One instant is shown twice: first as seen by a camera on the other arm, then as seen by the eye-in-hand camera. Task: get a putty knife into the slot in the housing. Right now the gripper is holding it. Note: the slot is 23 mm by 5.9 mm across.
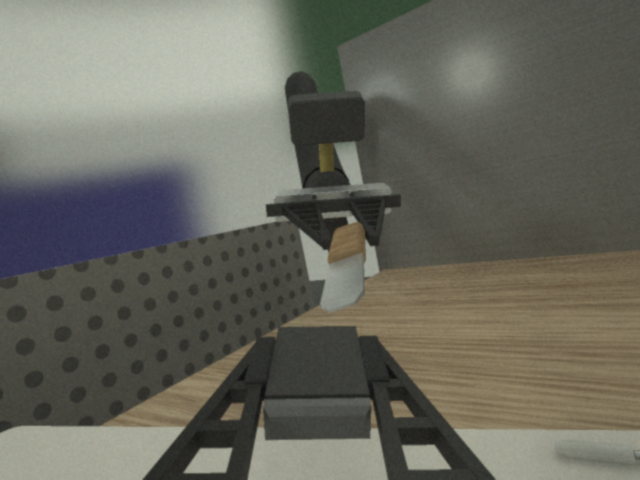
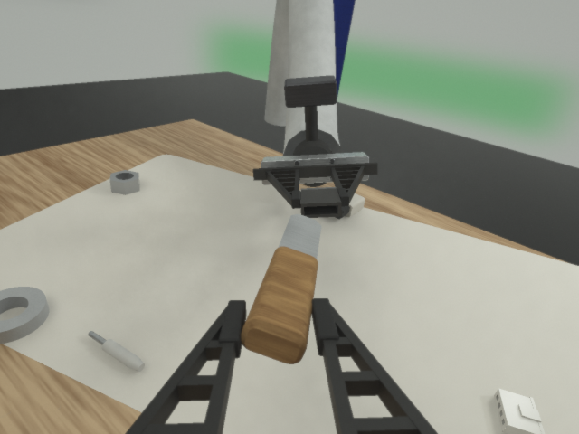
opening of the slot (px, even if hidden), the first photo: [317, 339]
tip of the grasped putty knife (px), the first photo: [341, 307]
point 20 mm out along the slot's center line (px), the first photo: [317, 313]
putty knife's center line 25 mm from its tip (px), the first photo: [343, 284]
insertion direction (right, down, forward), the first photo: [0.01, 0.28, -0.96]
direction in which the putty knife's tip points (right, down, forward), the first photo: [-0.10, 0.27, -0.96]
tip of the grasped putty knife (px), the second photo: [306, 217]
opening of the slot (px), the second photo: [321, 210]
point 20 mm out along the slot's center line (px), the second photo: [322, 220]
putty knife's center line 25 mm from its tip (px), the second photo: [302, 233]
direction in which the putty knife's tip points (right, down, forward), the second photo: [0.14, -0.33, 0.93]
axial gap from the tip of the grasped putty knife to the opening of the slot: 20.7 mm
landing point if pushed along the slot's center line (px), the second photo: [306, 207]
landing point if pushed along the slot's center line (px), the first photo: [344, 333]
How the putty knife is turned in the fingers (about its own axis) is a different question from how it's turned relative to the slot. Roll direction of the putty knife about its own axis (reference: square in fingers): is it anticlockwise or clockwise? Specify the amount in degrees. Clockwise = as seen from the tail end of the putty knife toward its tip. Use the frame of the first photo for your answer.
18 degrees clockwise
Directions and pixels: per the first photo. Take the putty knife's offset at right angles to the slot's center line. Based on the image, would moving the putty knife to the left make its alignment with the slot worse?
No
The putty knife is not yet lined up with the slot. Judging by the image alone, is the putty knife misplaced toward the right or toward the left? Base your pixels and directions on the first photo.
Toward the right
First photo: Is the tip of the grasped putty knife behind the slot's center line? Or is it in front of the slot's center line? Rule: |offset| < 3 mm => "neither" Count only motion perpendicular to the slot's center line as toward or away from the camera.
neither
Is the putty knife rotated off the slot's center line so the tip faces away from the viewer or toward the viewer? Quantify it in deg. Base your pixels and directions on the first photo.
1 degree toward
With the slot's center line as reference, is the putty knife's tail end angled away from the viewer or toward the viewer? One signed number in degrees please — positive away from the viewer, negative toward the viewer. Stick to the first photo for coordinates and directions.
1
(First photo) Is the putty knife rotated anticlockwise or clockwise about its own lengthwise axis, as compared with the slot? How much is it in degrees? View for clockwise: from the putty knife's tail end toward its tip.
21 degrees clockwise
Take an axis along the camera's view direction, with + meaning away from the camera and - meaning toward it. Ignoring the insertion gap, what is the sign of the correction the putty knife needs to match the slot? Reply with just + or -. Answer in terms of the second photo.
+
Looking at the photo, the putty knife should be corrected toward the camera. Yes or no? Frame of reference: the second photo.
No
